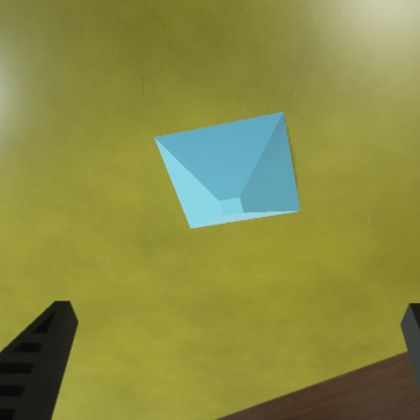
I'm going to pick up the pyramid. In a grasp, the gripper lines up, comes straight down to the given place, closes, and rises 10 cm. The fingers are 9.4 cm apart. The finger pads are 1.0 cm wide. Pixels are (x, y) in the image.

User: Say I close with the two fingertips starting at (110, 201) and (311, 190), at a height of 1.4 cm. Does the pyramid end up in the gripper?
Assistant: No
